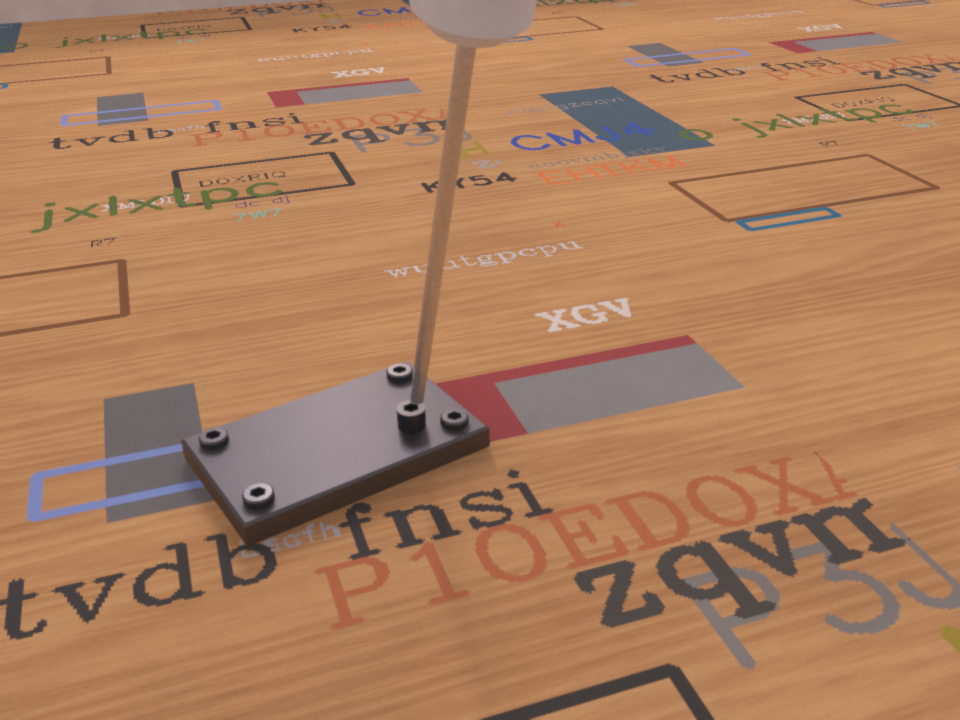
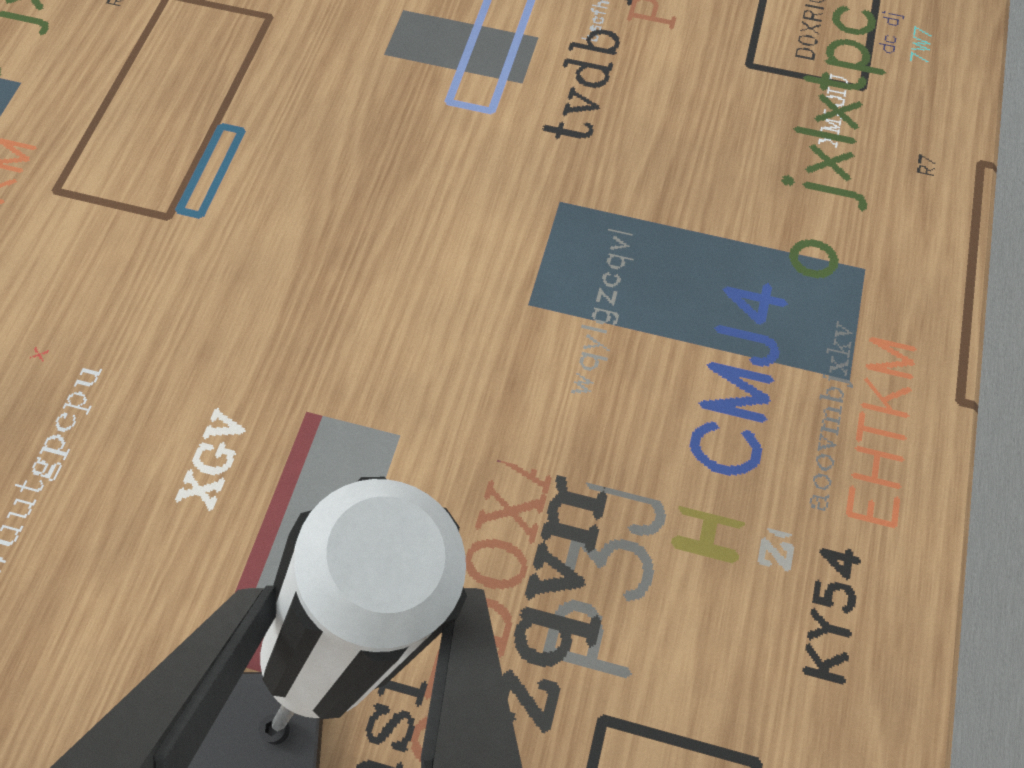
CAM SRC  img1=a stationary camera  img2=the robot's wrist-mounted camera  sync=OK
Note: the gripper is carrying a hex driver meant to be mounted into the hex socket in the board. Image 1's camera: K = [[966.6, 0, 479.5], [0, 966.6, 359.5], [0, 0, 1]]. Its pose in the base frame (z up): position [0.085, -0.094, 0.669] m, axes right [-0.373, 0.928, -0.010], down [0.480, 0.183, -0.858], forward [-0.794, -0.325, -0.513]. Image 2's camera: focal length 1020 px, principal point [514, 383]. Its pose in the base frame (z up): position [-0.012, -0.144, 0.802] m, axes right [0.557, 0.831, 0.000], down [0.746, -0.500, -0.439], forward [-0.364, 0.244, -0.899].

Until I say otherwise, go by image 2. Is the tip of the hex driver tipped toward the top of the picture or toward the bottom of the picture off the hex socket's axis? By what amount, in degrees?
up, 1 deg
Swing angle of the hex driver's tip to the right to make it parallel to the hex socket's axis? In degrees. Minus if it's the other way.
16
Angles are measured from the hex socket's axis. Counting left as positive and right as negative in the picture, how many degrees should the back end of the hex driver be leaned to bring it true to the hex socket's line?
16°
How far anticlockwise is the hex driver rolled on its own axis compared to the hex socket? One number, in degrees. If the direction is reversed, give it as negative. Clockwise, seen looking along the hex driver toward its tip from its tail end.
0
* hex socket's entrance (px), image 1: [410, 407]
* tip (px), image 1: [416, 400]
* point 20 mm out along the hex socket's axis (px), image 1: [406, 326]
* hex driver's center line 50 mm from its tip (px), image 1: [443, 208]
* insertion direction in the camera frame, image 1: [0.01, 0.86, 0.51]
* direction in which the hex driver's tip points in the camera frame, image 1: [-0.14, 0.70, 0.70]
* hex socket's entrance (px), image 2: [272, 728]
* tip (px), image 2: [278, 724]
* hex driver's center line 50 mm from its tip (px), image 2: [299, 691]
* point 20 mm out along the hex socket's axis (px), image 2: [252, 715]
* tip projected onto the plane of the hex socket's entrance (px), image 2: [280, 726]
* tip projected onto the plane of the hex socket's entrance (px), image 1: [417, 411]
